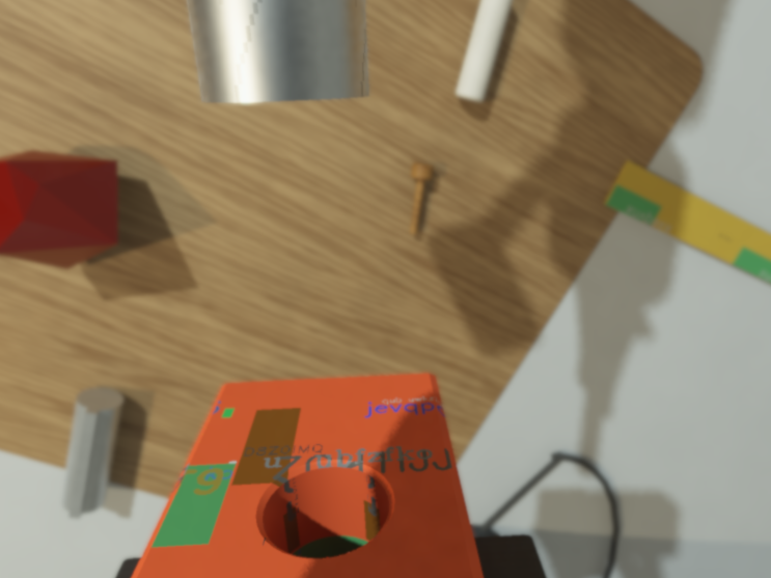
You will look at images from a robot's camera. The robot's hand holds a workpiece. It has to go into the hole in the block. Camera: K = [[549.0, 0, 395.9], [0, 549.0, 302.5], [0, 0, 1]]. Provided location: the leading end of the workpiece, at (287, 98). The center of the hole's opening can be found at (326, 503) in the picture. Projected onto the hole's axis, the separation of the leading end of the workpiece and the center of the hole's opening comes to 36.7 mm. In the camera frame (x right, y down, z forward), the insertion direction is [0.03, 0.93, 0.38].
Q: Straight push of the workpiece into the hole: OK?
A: Yes. It's lined up and straight, so guide it straight in.
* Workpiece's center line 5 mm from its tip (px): (280, 20)
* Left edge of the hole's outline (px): (261, 513)
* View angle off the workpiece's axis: 89 degrees
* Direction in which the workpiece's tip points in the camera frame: [0.03, 0.93, 0.38]
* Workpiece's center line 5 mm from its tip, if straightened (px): (280, 20)
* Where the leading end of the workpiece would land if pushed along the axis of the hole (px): (326, 503)
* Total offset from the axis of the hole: 0.0 mm
